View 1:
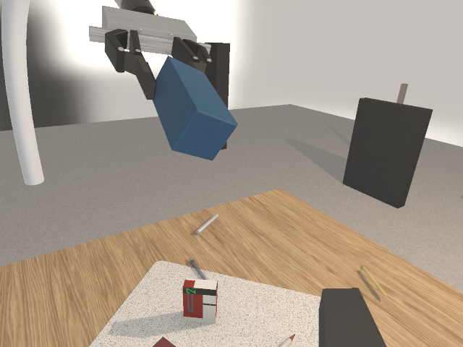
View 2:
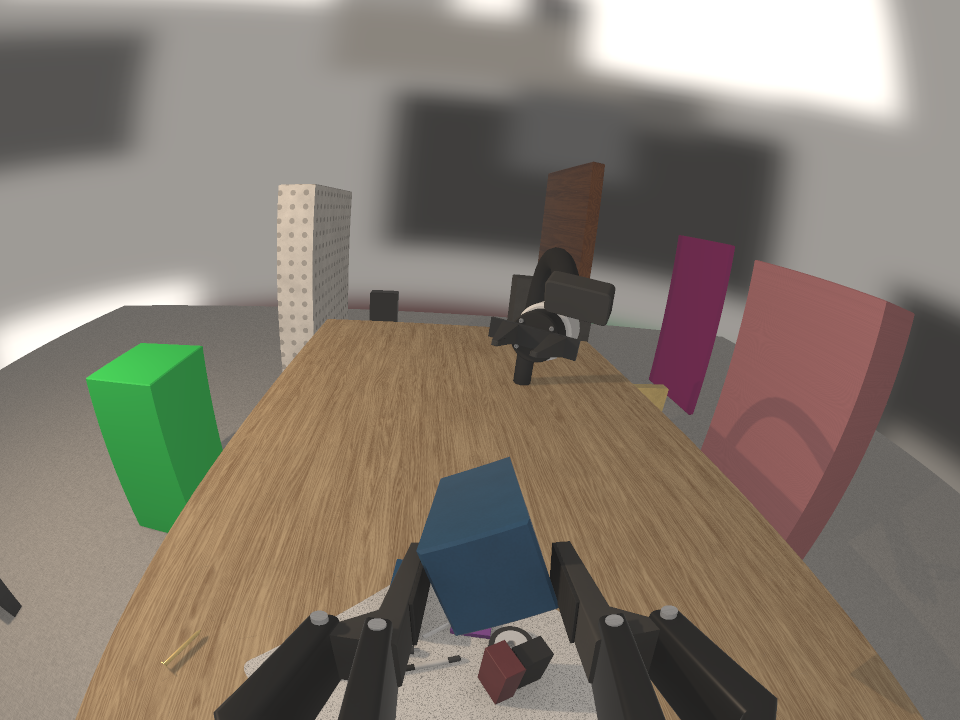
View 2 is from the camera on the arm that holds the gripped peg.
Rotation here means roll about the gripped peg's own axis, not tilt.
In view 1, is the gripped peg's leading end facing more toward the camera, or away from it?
toward
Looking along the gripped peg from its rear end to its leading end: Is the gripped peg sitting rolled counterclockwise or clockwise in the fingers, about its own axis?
counterclockwise
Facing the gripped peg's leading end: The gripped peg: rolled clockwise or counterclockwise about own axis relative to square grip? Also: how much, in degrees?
clockwise, 18°
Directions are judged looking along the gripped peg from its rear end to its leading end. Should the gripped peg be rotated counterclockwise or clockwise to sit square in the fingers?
clockwise
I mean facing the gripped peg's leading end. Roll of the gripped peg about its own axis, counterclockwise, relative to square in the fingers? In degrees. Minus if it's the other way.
-18
